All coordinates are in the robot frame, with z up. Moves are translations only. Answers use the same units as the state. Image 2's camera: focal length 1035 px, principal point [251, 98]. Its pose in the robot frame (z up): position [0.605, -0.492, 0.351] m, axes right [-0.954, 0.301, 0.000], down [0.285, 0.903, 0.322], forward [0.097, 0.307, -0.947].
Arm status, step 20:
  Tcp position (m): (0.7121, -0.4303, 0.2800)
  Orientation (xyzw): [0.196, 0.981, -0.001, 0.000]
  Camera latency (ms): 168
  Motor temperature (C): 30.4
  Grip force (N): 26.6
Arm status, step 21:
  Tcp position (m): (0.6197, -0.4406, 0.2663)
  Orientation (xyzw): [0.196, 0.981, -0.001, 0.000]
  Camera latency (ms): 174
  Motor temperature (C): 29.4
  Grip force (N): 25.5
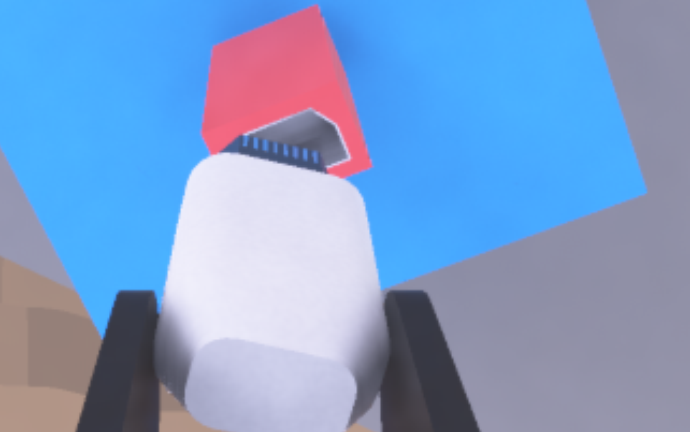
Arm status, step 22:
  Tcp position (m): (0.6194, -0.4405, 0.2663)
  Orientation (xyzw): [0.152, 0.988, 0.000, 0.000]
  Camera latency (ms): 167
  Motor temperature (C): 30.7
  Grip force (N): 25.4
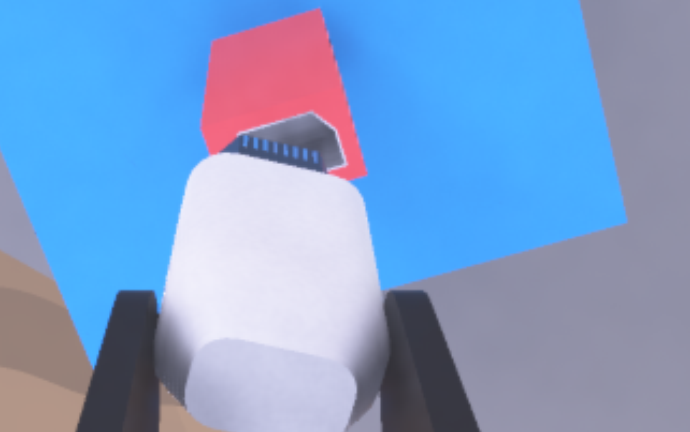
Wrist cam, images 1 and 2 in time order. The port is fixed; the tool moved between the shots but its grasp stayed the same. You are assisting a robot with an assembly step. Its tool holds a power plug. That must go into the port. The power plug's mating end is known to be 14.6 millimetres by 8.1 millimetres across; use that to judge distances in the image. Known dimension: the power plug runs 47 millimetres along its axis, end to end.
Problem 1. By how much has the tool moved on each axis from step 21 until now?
(-0.0003, 0.0001, 0.0000)
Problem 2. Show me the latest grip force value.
25.4 N
